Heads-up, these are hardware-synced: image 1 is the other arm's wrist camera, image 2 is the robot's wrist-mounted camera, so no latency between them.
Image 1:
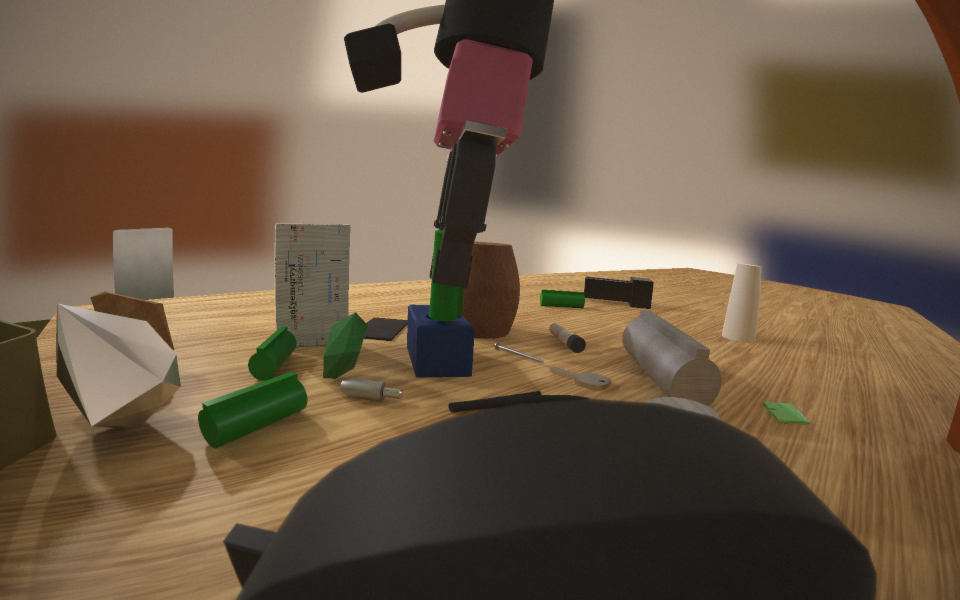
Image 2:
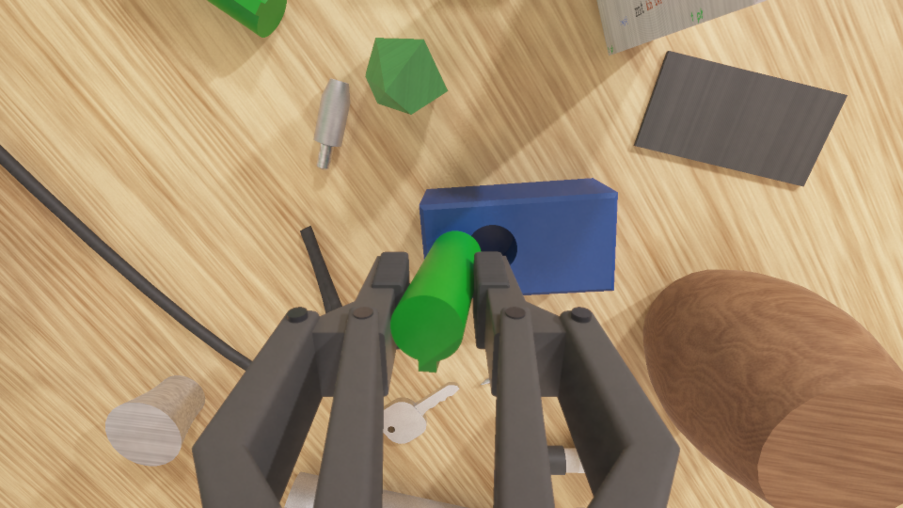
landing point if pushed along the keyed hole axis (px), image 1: (442, 321)
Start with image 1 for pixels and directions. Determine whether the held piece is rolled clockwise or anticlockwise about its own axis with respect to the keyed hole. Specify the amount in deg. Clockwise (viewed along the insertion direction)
clockwise, 4.3°
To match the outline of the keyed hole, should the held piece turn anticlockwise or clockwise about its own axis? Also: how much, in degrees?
anticlockwise, 4.3°
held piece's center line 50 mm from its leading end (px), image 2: (431, 317)
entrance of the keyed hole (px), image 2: (492, 249)
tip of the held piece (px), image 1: (442, 316)
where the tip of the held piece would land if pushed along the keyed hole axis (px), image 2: (456, 252)
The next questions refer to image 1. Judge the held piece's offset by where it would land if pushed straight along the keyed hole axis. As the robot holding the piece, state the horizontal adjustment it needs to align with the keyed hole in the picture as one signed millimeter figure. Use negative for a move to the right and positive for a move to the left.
+3 mm
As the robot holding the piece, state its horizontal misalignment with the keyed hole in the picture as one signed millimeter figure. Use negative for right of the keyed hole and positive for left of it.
-3 mm
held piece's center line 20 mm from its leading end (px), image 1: (444, 287)
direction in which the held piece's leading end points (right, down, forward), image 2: [0.15, -0.32, 0.94]
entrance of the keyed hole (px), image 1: (438, 317)
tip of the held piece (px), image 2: (456, 255)
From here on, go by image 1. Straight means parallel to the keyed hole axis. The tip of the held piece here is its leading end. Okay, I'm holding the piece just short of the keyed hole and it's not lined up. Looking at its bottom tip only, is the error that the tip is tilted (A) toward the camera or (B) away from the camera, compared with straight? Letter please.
B
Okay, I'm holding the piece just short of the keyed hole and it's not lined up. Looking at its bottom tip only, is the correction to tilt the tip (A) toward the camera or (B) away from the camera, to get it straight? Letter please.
A
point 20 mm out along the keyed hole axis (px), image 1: (440, 288)
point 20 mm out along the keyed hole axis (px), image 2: (495, 267)
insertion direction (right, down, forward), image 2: [0.04, -0.31, 0.95]
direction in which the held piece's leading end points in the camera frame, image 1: [-0.09, 0.96, 0.28]
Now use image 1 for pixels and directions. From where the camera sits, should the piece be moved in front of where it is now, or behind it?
behind
